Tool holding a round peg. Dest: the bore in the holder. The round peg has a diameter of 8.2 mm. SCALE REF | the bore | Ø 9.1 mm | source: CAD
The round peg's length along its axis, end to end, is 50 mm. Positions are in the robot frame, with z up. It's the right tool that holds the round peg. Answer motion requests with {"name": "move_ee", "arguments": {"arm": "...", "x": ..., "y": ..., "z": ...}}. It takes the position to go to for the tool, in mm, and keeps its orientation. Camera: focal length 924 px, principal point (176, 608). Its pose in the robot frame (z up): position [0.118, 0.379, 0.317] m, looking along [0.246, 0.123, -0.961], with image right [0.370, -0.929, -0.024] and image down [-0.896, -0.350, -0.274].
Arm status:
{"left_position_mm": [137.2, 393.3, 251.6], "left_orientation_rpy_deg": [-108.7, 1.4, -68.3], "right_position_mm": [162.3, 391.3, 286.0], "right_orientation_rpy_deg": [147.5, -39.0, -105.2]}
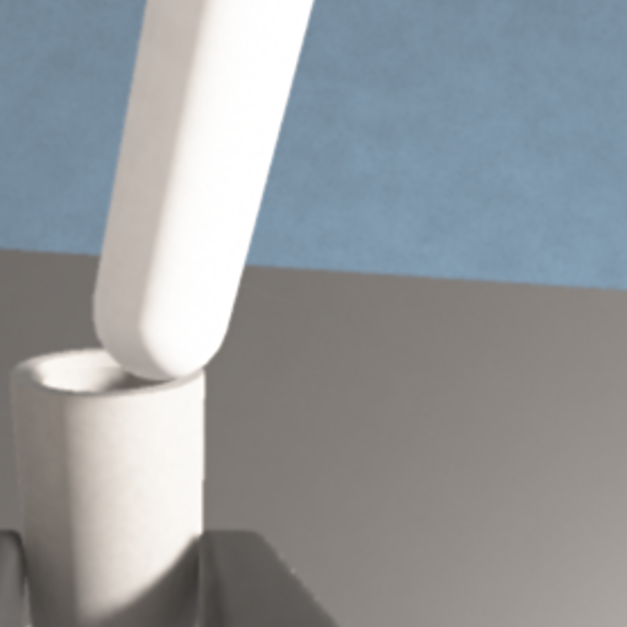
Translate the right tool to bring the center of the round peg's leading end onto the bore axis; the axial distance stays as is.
{"name": "move_ee", "arguments": {"arm": "right", "x": 165.1, "y": 395.7, "z": 281.7}}
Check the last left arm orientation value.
[-108.7, 1.4, -68.3]
